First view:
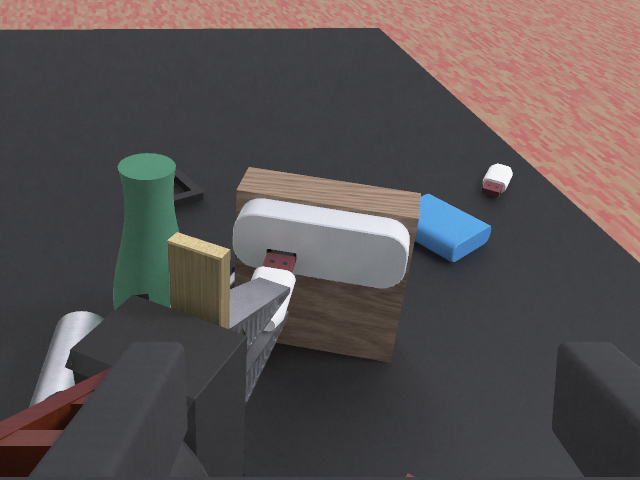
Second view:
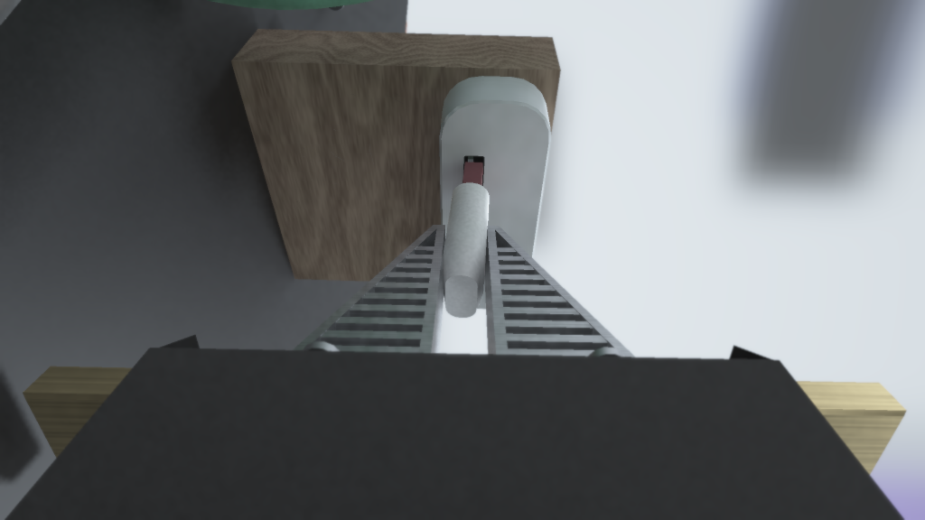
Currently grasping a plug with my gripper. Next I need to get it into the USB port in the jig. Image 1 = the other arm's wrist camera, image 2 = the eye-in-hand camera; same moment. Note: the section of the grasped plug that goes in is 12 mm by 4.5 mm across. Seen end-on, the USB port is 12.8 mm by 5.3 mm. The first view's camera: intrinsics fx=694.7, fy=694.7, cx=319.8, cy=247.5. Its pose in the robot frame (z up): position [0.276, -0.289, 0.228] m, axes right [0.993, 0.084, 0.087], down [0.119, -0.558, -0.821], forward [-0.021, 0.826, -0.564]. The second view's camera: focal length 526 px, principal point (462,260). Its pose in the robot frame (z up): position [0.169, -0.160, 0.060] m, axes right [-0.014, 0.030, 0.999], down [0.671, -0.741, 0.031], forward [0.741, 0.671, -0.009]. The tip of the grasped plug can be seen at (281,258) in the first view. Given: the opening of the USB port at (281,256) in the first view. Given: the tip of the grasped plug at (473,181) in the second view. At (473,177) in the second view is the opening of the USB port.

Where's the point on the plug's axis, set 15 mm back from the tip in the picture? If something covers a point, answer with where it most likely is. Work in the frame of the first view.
(273,280)
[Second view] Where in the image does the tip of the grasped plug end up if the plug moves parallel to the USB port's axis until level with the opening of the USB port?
(473,178)
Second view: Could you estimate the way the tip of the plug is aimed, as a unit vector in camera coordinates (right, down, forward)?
[0.08, -0.68, 0.73]
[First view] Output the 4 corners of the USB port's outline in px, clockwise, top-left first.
(266,248), (296,253), (295,263), (266,258)
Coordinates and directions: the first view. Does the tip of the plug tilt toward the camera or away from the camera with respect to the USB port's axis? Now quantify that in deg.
toward, 3°
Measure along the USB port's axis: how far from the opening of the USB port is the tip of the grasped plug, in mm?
2 mm
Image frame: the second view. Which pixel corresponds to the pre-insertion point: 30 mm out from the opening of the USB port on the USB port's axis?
(471,257)
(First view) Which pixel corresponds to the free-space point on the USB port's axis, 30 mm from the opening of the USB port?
(265,299)
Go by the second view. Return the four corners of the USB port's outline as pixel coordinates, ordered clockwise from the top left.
(463,155), (484,156), (482,197), (462,196)
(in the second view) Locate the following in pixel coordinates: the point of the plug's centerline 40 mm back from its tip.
(461,296)
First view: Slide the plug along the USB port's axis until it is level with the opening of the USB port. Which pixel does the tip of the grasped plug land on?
(282,256)
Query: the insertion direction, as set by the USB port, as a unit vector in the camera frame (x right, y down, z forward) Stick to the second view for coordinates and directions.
[0.03, -0.69, 0.72]
